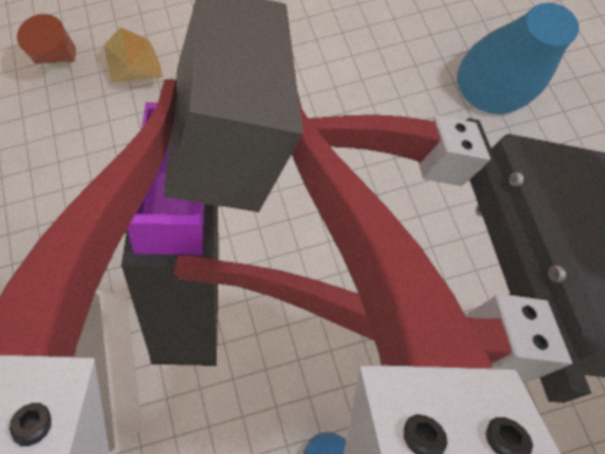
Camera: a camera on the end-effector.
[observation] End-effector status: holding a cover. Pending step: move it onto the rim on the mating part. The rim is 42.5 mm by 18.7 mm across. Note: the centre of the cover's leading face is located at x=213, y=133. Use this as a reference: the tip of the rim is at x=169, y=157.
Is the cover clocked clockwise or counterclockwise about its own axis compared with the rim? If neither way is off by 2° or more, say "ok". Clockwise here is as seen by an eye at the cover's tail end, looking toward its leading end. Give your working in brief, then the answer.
Across its leading end, its midline runs from x=170, y=125 to x=255, y=141
Matched to the rim, that would run from x=170, y=125 to x=255, y=141
So it's rolled about 0°
Answer: ok

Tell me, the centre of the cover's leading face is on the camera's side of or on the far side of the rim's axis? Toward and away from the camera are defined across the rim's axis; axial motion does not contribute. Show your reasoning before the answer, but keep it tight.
Leading end at x=213, y=133, rim at x=169, y=157
Gap along the axis ≈ 4.2 mm
Pushed straight on, it lands at x=213, y=143
Its miss has a component of 10.9 px away from the camera
Scale that way ≈ 2.77 px/mm
Offset = 10.9 / 2.77 = 3.9 mm
Answer: far side

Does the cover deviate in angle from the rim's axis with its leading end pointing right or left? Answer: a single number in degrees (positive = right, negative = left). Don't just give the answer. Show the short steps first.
Leading end at x=213, y=133
30 mm back along its center line: x=244, y=53
If it were straight, that would be at x=211, y=52
The difference has a component of 32.5 px right
At about 4.15 px/mm, that's 32.5 / 4.15 = 7.8 mm
Its tail end leans asin(7.8 / 30) = 15° that way, so its leading end points left
Answer: -15
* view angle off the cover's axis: 44°
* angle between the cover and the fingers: 73°
